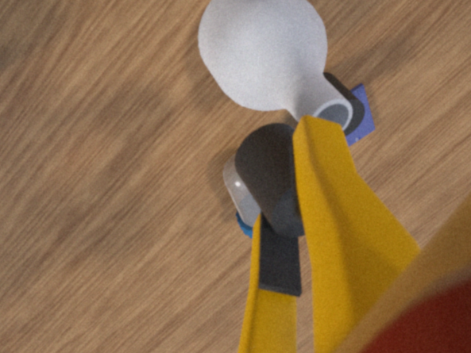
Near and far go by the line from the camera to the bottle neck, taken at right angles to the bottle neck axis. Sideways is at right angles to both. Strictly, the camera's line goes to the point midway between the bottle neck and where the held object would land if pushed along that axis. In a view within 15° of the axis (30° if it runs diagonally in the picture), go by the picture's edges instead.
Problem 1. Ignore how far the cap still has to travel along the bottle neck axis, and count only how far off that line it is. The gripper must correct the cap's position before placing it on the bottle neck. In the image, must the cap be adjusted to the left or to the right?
To the right
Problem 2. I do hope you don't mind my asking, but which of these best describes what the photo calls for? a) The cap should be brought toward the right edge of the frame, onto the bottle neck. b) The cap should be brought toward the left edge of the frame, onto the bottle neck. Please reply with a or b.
a
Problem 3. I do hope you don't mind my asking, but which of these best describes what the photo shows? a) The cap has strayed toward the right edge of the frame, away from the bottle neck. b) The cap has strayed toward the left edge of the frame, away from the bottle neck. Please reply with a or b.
b
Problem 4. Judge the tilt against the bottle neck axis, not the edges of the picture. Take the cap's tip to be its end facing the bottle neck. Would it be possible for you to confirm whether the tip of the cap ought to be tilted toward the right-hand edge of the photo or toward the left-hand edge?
It ought to be tilted toward the right-hand edge.
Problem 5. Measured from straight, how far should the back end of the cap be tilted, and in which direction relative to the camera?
2.7°, away from the camera
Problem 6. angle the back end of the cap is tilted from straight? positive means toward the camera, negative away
+2.7°
